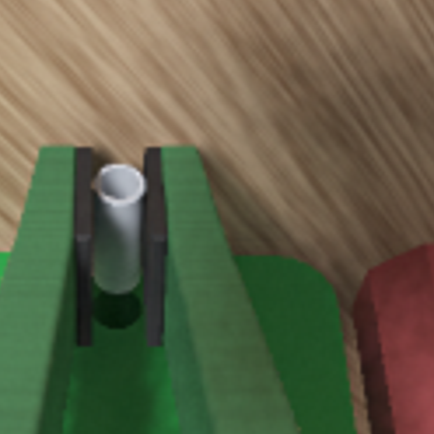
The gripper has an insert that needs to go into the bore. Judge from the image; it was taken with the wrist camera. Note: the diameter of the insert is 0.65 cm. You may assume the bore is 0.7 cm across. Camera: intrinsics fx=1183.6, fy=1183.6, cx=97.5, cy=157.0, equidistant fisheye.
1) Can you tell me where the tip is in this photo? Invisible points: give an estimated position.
(117, 273)

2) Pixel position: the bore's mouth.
(116, 308)

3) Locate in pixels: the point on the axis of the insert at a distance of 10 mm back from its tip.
(118, 229)

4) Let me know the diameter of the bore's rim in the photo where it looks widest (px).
51

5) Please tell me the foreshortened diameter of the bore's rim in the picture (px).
41

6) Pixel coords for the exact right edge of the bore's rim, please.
(141, 309)

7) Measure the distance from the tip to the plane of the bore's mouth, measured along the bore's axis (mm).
3.9

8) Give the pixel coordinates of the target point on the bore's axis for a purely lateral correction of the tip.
(117, 291)

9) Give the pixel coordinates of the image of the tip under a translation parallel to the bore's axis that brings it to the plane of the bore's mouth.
(116, 290)

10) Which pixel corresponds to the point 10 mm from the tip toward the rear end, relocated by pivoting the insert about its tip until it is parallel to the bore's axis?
(119, 227)

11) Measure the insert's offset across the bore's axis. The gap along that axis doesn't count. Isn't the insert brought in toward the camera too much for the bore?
No
